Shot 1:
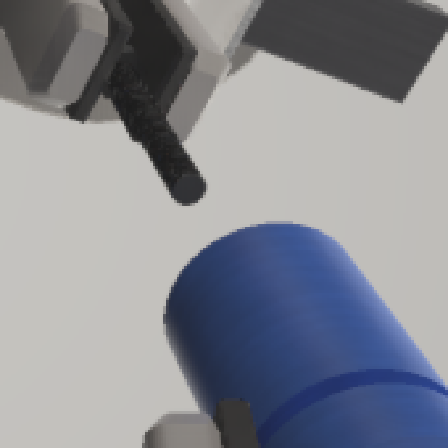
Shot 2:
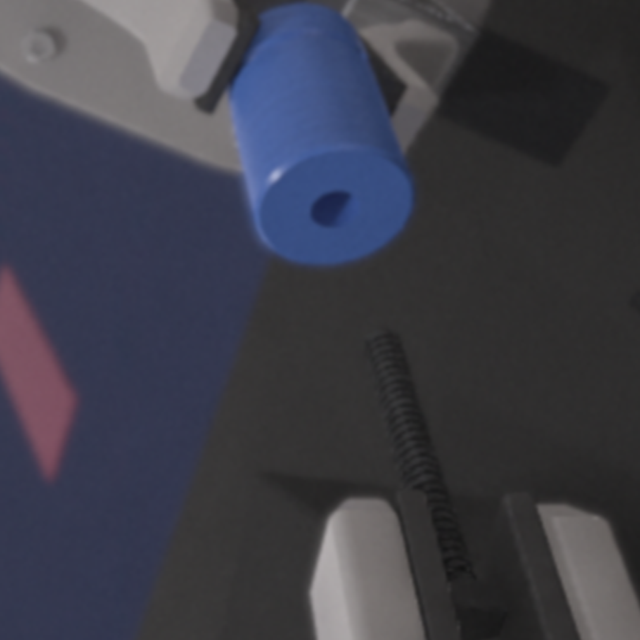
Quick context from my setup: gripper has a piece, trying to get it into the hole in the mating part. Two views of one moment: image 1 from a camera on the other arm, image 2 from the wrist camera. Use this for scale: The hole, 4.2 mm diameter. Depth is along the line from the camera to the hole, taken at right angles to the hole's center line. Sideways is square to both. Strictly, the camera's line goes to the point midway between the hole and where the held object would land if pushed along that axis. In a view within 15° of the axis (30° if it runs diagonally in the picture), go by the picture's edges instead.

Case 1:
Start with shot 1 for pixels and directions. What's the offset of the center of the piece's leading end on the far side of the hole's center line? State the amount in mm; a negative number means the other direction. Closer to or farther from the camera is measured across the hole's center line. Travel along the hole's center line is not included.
-1
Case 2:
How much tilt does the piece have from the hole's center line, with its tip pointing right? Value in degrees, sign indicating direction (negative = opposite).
0
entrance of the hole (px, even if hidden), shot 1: (259, 304)
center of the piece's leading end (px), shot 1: (189, 190)
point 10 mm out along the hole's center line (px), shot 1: (215, 231)
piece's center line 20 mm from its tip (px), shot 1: (126, 87)
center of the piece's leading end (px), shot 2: (380, 340)
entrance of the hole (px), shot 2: (334, 209)
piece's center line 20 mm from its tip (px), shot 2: (447, 564)
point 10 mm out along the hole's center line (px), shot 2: (358, 289)
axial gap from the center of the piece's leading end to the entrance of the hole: 16 mm
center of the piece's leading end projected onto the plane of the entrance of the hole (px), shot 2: (341, 207)
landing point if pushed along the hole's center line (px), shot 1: (254, 300)
